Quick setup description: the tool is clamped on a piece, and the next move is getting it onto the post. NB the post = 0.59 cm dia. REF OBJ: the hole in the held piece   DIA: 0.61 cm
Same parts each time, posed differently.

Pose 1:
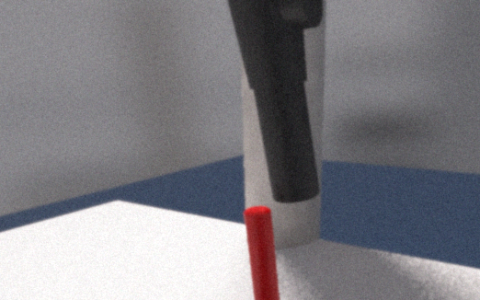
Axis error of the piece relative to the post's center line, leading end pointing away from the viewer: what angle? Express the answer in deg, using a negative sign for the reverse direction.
1
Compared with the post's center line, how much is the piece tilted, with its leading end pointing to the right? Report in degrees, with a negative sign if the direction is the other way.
5

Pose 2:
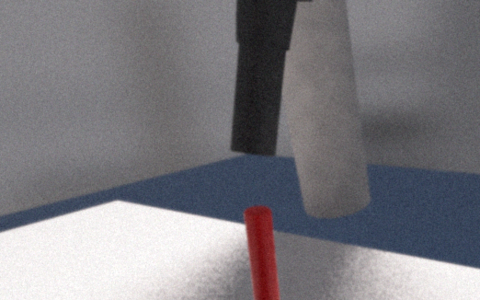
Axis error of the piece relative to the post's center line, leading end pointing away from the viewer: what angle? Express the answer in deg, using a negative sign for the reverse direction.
-8
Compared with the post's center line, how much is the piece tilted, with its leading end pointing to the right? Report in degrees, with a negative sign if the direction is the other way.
-11

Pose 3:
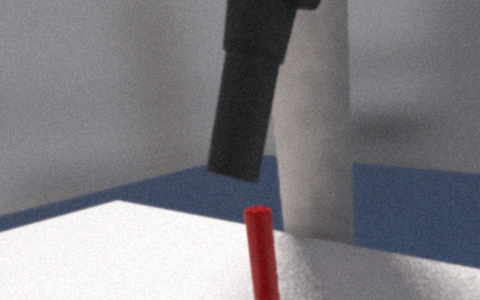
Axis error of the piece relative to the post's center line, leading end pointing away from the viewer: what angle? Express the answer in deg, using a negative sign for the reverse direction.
-11
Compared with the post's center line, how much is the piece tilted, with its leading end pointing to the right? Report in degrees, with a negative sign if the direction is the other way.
-17

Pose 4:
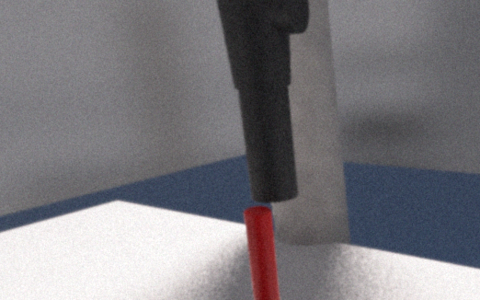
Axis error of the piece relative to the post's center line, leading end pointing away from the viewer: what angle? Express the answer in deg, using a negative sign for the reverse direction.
-1
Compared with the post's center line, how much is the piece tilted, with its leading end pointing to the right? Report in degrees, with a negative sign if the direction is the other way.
1

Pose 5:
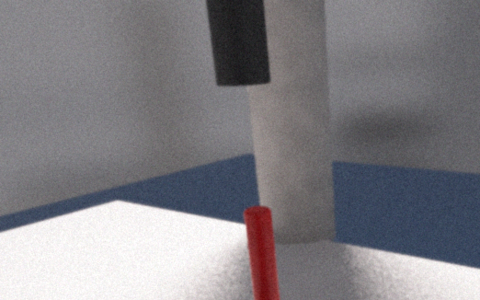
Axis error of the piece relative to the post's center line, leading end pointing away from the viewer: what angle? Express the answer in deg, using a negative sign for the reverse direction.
0
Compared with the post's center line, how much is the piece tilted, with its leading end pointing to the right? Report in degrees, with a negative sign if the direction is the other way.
0

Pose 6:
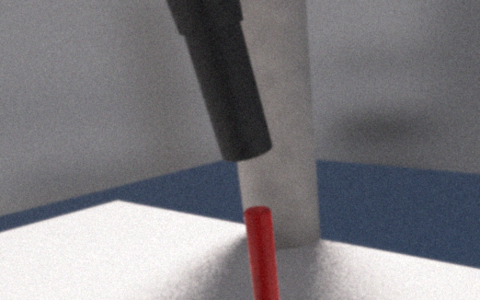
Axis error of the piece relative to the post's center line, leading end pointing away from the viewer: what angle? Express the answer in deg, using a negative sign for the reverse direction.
6
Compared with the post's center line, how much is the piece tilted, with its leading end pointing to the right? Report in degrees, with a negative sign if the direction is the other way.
10

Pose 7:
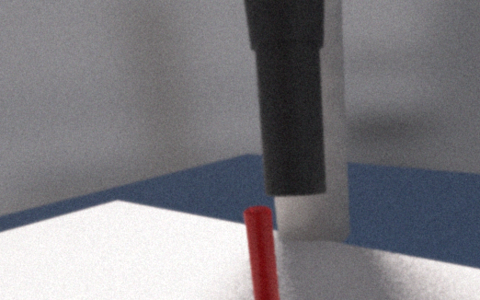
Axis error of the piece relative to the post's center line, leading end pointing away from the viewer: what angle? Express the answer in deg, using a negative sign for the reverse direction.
-10
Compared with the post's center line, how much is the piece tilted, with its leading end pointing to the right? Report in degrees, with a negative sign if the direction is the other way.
-1

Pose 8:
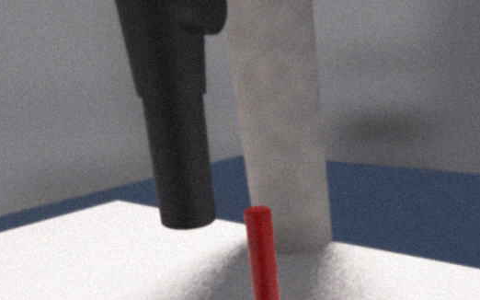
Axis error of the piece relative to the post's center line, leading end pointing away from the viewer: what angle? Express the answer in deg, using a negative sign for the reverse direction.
3
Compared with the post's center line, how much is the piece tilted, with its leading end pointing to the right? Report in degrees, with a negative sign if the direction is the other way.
-2
